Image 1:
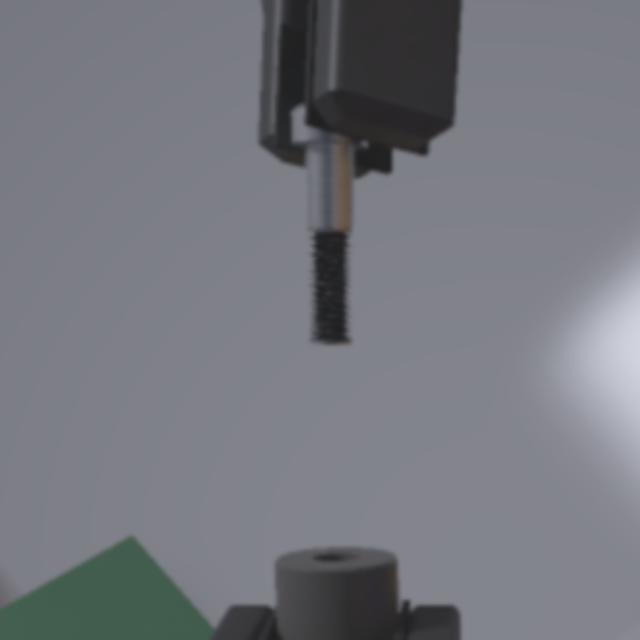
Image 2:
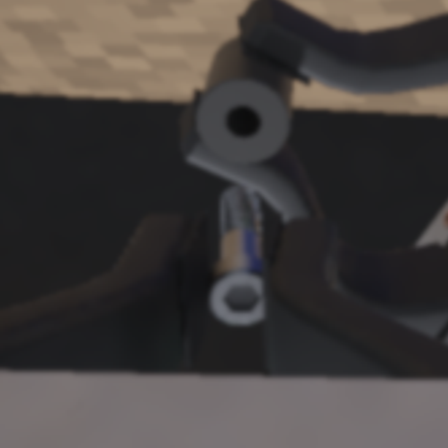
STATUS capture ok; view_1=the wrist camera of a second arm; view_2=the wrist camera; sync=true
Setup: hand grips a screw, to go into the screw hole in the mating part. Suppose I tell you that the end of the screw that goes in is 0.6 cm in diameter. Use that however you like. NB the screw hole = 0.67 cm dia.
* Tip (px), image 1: (330, 343)
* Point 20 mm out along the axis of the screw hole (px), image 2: (233, 171)
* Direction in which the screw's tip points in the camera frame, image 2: [-0.15, -0.47, 0.87]
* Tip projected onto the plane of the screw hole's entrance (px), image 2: (253, 125)
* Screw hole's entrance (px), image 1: (336, 557)
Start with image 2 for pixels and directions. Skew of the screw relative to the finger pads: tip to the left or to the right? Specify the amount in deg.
8° left
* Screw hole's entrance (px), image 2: (243, 121)
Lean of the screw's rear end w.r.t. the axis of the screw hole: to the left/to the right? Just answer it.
Right
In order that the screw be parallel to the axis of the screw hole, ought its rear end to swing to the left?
Yes
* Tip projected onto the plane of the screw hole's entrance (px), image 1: (337, 560)
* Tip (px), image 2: (240, 200)
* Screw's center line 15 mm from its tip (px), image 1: (330, 222)
